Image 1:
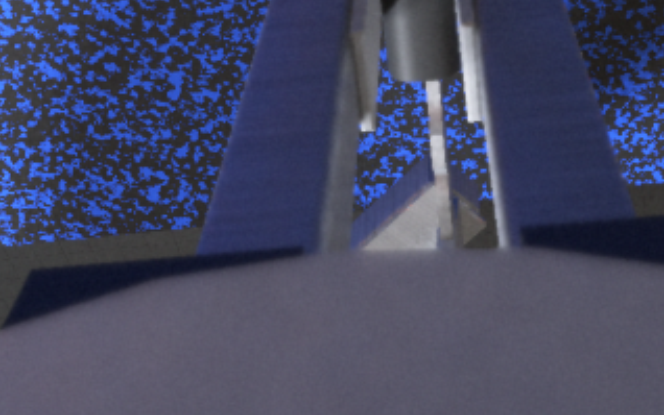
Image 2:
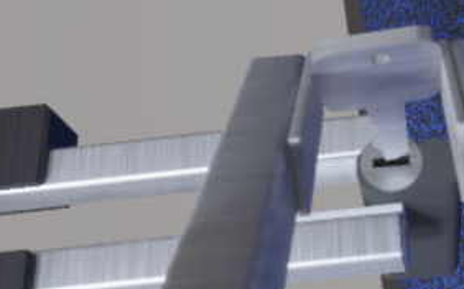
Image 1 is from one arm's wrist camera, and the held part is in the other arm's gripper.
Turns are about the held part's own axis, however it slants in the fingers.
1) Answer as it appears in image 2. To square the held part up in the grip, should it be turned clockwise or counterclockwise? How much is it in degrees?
clockwise, 4°
